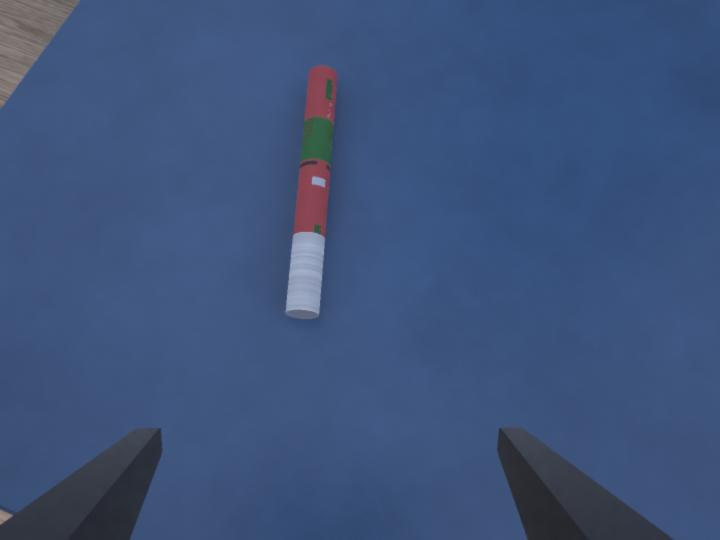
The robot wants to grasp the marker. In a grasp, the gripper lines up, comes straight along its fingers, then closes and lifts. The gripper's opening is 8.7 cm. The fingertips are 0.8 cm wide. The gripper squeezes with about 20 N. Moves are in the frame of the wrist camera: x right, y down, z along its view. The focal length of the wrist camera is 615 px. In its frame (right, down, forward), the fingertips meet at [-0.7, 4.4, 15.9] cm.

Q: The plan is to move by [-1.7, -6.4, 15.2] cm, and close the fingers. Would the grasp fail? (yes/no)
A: no

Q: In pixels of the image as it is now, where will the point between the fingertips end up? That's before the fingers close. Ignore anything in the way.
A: [312, 230]

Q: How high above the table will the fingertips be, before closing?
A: 0.9 cm
